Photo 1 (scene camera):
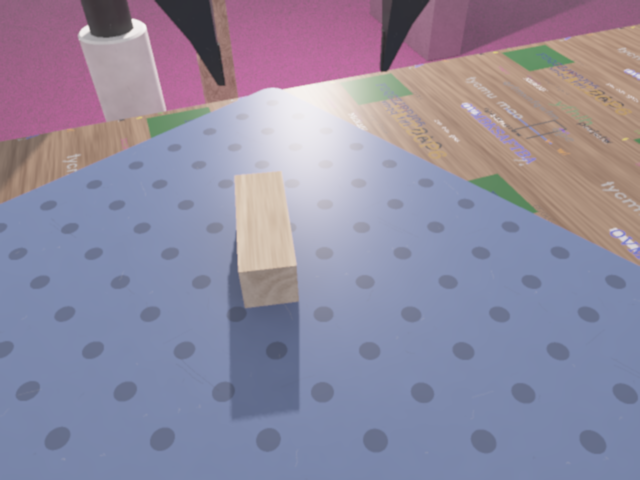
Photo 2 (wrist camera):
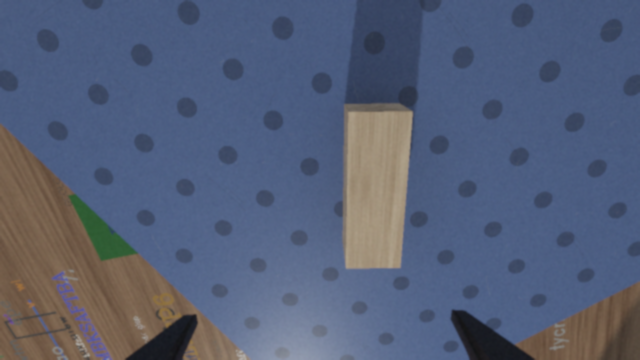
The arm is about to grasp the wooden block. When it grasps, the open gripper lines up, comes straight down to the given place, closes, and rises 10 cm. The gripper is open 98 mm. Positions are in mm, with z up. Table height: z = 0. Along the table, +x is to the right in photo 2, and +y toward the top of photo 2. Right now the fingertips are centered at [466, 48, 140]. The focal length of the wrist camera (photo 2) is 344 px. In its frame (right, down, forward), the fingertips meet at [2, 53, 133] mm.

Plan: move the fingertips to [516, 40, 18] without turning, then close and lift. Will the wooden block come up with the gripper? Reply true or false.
true
